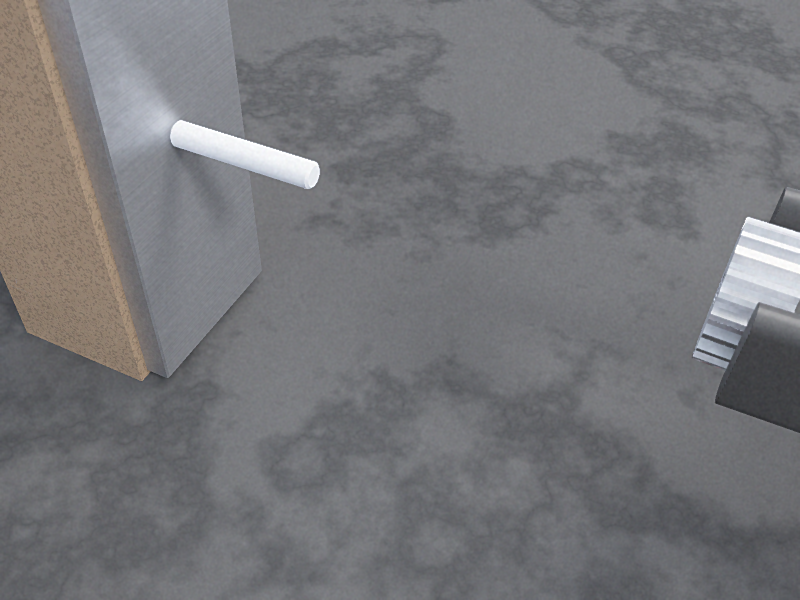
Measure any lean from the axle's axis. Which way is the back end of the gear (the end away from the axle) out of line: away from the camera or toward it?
Toward it

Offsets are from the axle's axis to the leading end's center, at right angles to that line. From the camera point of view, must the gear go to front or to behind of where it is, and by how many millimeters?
To front, 3 mm

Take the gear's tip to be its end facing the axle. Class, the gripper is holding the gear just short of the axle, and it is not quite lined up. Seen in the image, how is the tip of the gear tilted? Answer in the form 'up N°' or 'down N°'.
up 2°

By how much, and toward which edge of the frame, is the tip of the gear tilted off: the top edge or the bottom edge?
2° toward the top edge

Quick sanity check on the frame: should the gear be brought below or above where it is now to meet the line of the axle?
Below

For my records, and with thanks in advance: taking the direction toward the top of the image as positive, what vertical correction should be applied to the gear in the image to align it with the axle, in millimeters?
-3 mm

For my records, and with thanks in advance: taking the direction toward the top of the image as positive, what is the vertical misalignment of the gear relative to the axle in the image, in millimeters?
+3 mm
